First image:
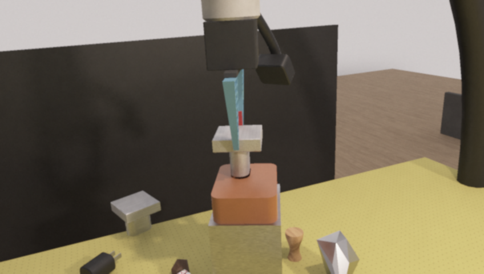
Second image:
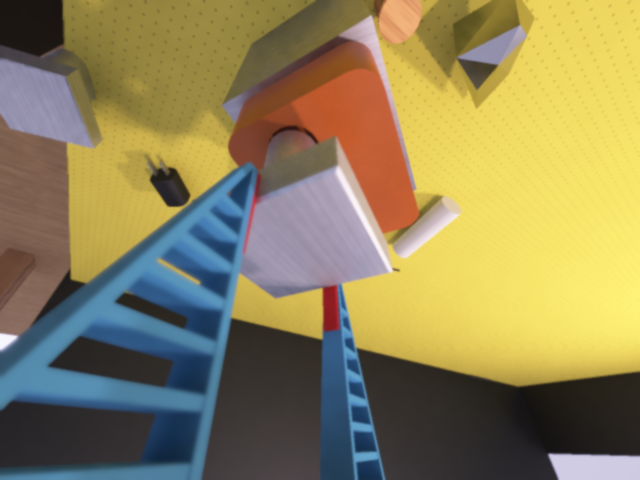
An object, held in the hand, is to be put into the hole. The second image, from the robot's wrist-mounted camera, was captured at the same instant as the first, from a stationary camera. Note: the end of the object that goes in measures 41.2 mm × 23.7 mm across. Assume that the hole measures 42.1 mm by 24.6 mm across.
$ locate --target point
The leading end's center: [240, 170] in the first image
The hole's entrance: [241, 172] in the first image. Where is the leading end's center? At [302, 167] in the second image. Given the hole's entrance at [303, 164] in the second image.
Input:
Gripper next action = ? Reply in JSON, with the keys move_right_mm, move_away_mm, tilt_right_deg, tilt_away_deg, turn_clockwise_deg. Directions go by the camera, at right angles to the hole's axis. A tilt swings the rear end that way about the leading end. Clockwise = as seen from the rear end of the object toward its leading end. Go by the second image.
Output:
{"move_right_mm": 0.3, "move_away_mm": -0.2, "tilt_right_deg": 0, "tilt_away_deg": 0, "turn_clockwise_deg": 0}
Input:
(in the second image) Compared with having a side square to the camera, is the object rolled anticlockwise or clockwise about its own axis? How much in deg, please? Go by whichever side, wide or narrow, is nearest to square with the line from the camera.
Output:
32° anticlockwise
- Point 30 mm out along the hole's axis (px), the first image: [239, 150]
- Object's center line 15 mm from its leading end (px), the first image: [239, 159]
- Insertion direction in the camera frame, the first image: [0.05, 0.95, 0.31]
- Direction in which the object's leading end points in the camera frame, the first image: [0.06, 0.95, 0.31]
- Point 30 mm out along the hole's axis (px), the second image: [300, 206]
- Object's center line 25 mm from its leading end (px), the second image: [299, 203]
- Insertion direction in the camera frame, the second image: [0.01, -0.79, 0.62]
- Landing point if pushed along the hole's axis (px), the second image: [302, 164]
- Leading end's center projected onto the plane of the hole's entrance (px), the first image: [240, 172]
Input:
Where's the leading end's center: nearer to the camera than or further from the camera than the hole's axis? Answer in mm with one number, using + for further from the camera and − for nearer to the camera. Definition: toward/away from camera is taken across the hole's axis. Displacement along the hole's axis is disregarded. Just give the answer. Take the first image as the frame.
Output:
0.0
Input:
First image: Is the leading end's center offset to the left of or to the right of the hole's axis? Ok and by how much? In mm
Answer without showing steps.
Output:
0.4 mm left
